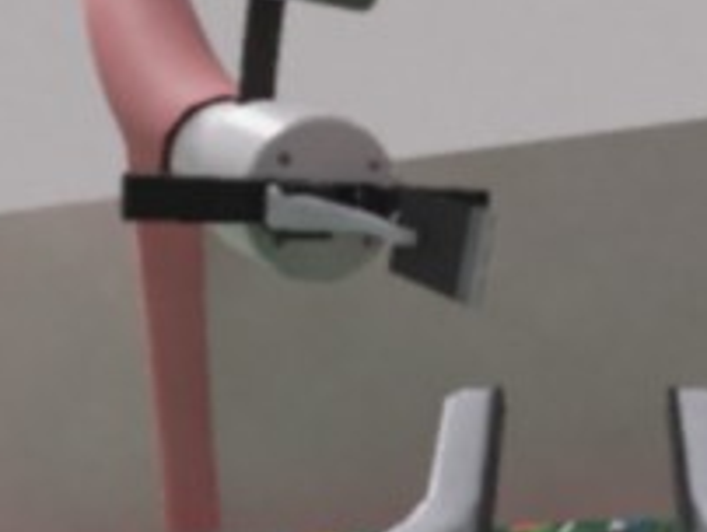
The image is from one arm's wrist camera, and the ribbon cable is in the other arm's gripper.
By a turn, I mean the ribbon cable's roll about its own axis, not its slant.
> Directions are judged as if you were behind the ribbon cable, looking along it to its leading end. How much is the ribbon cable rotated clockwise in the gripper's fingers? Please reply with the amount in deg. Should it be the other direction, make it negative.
-5
